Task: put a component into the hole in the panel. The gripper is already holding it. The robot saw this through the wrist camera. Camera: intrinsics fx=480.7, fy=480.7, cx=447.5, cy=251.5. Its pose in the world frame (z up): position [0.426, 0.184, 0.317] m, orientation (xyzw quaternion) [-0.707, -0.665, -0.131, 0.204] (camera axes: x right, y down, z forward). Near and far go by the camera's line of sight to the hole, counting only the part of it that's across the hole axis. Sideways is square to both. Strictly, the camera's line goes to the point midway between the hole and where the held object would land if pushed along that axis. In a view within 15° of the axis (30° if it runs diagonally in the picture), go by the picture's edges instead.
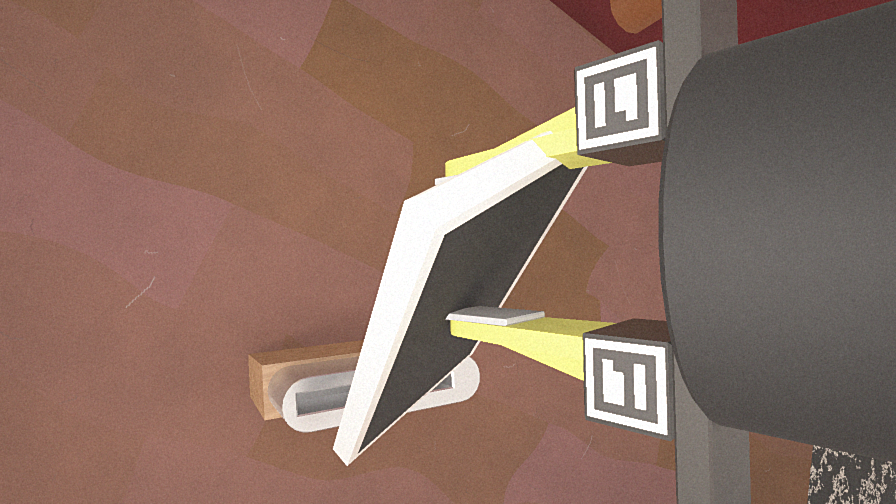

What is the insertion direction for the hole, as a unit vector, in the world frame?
[0.00, 0.00, -1.00]
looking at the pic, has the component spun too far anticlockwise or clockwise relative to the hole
anticlockwise
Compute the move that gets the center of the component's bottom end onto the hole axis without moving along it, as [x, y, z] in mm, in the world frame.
[0.0, -3.3, 0.0]
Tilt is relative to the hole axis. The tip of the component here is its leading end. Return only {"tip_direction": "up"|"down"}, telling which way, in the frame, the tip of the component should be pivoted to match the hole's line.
{"tip_direction": "up"}
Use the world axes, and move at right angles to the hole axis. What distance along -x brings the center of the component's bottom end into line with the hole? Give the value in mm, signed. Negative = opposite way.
0.0
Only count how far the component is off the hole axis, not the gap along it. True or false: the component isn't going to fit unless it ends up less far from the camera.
True
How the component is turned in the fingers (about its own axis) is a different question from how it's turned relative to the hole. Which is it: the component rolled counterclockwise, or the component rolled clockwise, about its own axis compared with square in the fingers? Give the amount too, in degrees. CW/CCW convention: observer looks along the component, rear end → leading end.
30.9° counterclockwise
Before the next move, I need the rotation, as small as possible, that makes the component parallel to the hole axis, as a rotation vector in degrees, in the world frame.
[-4, 34, 0]
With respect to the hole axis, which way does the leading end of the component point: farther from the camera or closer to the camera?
farther
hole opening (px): (381, 390)
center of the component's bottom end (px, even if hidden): (409, 397)
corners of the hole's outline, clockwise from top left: (297, 394), (451, 368), (453, 386), (298, 415)
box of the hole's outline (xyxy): [297, 368, 453, 415]
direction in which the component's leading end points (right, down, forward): [-0.27, 0.65, 0.71]
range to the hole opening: 21.2 cm
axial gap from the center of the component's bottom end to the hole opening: 23.6 mm
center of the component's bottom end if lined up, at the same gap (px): (401, 398)
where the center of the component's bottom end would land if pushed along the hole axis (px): (388, 389)
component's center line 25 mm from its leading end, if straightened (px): (438, 409)
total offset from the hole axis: 3.3 mm
